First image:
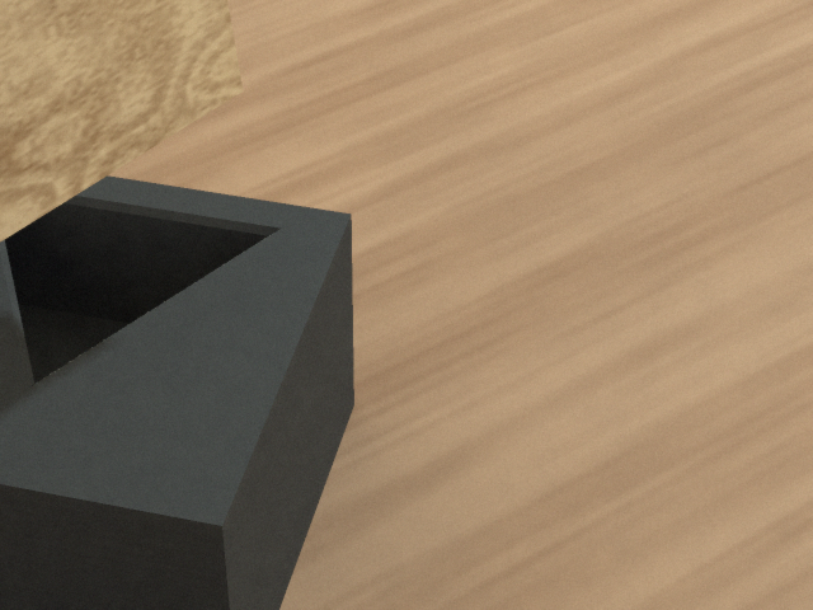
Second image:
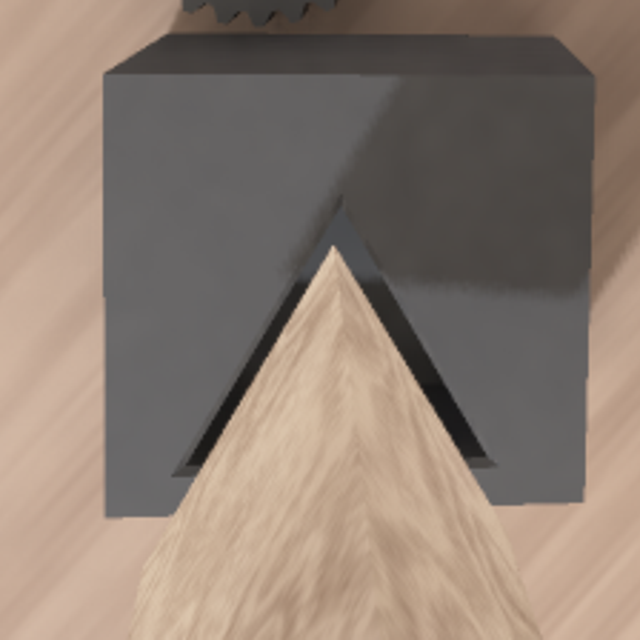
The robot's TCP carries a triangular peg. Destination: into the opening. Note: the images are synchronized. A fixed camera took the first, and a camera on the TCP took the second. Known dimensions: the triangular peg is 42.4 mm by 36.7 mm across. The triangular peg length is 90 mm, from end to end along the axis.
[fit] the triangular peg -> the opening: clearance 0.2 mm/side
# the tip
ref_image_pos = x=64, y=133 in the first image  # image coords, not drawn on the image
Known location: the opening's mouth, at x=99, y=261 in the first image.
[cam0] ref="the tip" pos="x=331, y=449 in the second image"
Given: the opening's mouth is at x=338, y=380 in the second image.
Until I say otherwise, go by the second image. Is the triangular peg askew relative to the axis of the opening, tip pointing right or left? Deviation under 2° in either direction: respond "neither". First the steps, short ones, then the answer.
Tip at x=331, y=449
20 mm back along its center line: x=339, y=559
If it were straight, that would be at x=318, y=559
The difference has a component of 20.9 px right
At about 10.25 px/mm, that's 20.9 / 10.25 = 2.0 mm
Its back end leans asin(2.0 / 20) = 6° that way, so its tip points left
So: Left
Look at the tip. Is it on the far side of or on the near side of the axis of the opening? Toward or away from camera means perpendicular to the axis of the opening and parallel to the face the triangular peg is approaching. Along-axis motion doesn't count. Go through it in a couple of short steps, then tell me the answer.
The second image: tip at x=331, y=449, opening at x=338, y=380
The first image: tip at x=64, y=133, opening at x=99, y=261
Let g be the gap along the axis, d the offset away from the second image's camera, and s the offset to the right in the second image
s ≈ 0.2 mm
In the second image it looks 7.5 mm out along the axis: 0.44 g + 0.9 d = 7.5
In the first image it looks 17.3 mm out along the axis: 0.77 g + 0.55 d + 0.34 s = 17.3
Solving: g = 25.2 mm, d = -4.0 mm
So: Near side
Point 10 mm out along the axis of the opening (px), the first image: x=92, y=206
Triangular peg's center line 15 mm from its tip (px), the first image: x=39, y=36
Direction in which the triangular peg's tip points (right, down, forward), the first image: [0.09, 0.76, 0.64]
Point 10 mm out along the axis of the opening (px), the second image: x=334, y=416
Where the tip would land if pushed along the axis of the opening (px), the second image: x=343, y=352
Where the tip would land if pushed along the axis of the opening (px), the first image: x=85, y=278
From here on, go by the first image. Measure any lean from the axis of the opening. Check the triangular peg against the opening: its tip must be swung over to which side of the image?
Left
